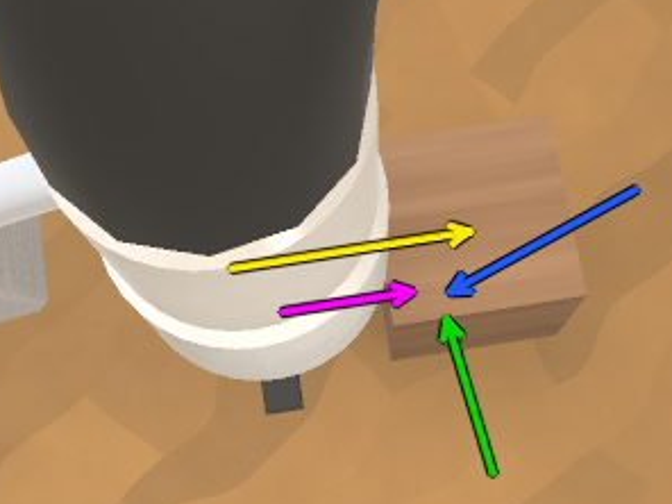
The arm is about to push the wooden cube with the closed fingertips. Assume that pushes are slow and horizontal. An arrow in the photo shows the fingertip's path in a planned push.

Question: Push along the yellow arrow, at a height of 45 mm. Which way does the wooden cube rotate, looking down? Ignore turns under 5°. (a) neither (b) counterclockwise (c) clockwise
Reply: a
